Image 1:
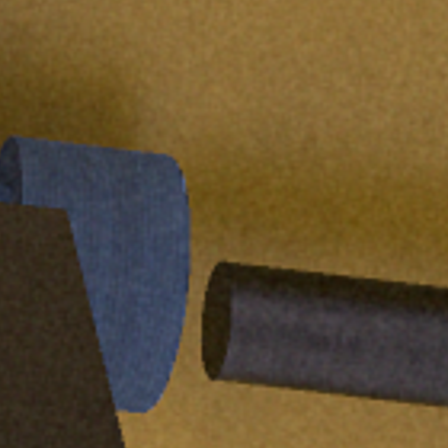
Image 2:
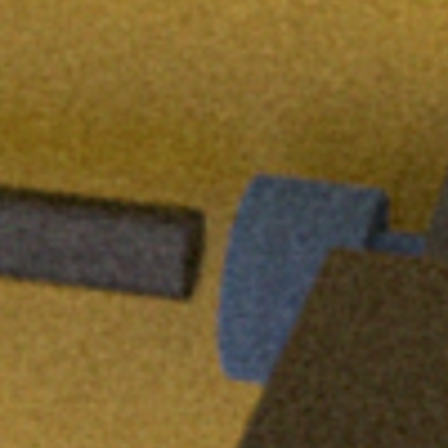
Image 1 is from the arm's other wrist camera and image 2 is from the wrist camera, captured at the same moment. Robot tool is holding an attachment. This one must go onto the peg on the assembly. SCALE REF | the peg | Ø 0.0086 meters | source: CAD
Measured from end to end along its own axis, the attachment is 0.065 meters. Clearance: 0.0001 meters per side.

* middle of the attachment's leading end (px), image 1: x=156, y=283
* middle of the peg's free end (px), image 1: x=216, y=320
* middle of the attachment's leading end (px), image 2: x=244, y=275
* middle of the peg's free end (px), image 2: x=194, y=255
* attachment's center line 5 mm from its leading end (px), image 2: x=298, y=283
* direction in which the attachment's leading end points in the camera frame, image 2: [-0.99, -0.13, 0.09]
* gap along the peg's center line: 4 mm
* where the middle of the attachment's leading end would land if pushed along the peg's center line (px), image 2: x=196, y=269
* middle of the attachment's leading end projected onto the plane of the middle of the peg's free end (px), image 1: x=218, y=290
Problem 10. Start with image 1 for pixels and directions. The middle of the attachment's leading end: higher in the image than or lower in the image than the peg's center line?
higher
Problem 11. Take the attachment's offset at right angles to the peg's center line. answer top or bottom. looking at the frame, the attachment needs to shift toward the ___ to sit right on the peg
bottom
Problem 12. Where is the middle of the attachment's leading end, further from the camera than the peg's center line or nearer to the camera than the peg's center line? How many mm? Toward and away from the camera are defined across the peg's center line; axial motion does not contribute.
0 mm
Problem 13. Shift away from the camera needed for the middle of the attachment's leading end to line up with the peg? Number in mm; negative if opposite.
0
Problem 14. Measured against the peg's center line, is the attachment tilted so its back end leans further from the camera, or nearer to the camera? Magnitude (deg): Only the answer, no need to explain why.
nearer, 1°
